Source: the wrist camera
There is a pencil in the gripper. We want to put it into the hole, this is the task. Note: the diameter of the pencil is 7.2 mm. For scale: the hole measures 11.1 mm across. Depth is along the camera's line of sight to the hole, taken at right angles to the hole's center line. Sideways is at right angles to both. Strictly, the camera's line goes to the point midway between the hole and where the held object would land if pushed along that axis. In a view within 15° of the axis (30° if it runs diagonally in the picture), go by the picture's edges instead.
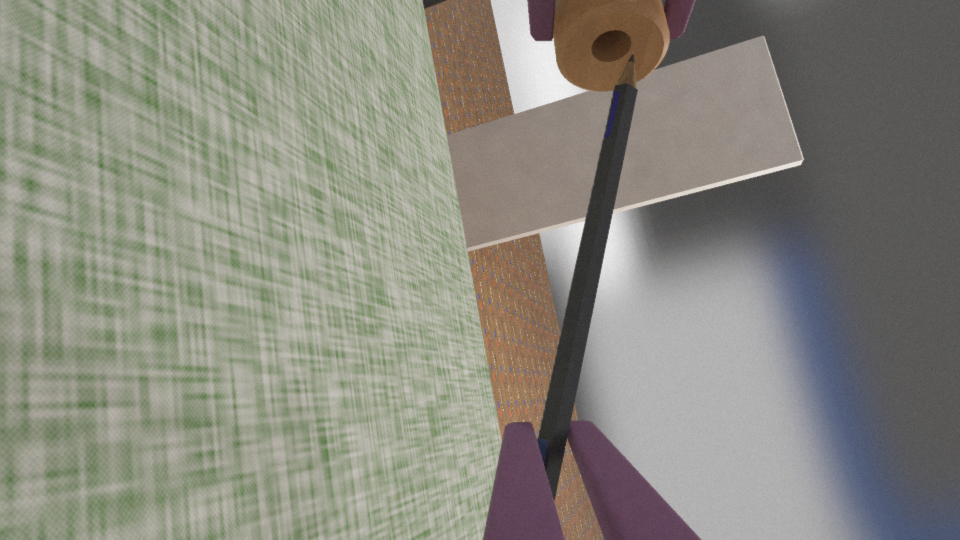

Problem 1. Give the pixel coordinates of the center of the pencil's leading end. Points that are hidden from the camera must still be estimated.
(632, 55)
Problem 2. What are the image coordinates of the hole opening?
(611, 46)
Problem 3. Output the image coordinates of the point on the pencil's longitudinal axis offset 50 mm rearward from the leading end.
(599, 213)
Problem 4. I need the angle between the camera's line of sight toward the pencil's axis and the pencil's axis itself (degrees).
50°
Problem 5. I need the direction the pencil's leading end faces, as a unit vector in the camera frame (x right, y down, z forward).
[0.25, -0.91, 0.32]
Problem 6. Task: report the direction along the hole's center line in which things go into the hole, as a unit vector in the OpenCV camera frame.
[-0.03, -0.87, 0.48]
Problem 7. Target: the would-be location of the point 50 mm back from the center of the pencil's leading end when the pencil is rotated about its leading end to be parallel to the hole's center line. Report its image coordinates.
(663, 201)
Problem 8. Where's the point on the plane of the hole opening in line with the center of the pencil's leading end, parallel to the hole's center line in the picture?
(631, 48)
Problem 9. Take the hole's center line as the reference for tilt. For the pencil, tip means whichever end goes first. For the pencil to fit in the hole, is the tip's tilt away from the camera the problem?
No
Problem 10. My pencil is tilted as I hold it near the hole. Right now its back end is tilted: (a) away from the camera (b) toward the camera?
a
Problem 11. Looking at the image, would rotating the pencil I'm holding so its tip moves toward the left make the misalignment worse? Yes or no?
No
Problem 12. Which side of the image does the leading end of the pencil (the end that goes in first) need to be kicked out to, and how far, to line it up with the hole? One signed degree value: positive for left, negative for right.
18°
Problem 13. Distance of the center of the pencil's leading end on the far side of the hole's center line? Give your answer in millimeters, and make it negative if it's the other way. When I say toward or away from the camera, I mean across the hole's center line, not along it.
+2.7
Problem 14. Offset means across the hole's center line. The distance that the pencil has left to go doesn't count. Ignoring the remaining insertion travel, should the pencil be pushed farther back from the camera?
No.
